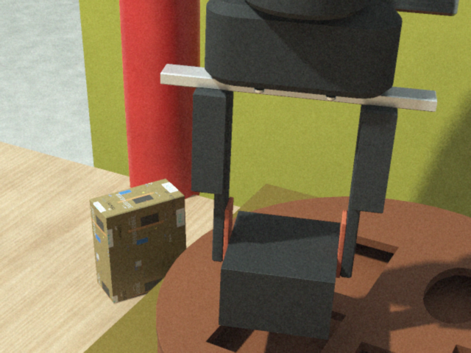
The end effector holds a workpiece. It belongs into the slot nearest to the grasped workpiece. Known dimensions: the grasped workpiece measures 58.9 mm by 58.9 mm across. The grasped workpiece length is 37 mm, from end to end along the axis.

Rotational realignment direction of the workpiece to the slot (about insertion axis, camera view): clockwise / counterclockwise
clockwise
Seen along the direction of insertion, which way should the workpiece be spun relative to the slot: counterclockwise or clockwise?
It should be spun clockwise.
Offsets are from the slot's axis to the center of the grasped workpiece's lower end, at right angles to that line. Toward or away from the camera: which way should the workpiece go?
Toward the camera
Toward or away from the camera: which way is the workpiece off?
Away from the camera
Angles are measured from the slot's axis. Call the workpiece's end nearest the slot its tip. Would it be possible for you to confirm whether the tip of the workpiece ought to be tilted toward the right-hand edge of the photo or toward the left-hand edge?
It ought to be tilted toward the right-hand edge.
